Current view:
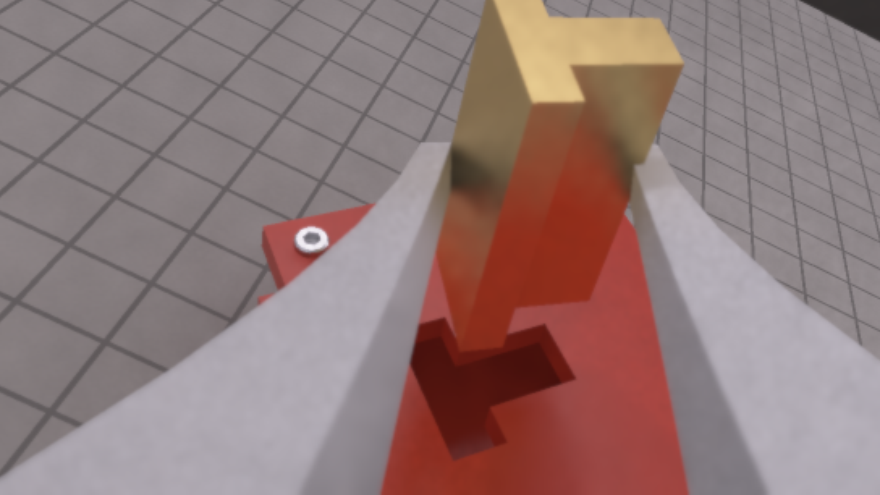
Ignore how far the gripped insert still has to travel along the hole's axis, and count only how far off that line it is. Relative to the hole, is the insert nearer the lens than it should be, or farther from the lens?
Farther

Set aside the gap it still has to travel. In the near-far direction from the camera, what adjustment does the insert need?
Move it nearer the camera.

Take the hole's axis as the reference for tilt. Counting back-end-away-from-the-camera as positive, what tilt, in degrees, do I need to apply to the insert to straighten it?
2 degrees

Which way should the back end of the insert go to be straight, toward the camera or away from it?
Away from the camera, by 2°.

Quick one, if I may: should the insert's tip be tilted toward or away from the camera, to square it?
Toward

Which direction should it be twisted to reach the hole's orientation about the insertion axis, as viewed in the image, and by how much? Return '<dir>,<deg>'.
counterclockwise,11
